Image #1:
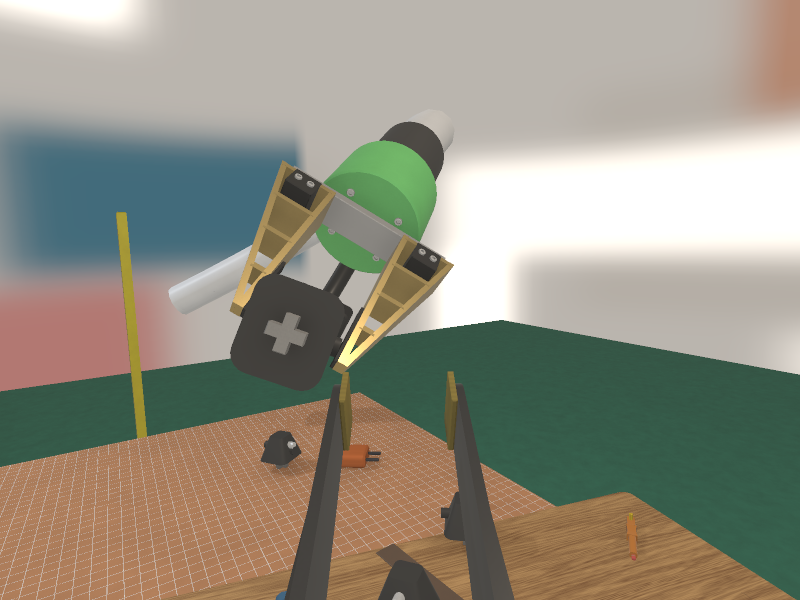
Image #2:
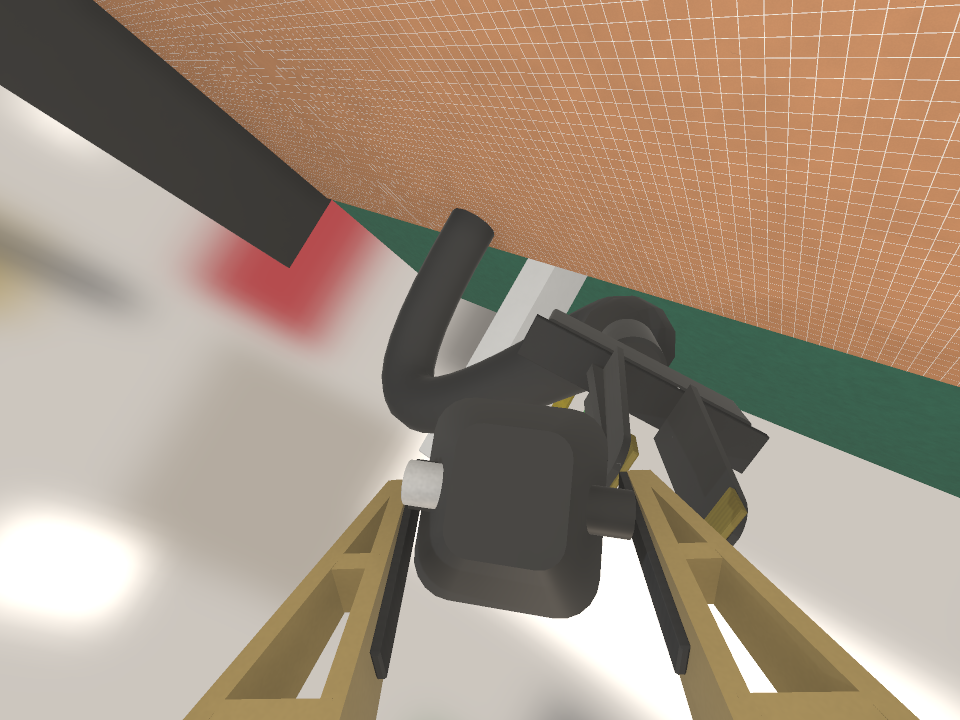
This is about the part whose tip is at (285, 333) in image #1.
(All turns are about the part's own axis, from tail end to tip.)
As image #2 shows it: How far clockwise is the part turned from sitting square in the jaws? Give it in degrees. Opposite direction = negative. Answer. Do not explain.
+10

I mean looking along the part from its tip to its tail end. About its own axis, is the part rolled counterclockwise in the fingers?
yes

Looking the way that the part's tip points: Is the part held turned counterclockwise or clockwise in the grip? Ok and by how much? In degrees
clockwise, 10 degrees

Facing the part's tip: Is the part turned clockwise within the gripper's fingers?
no
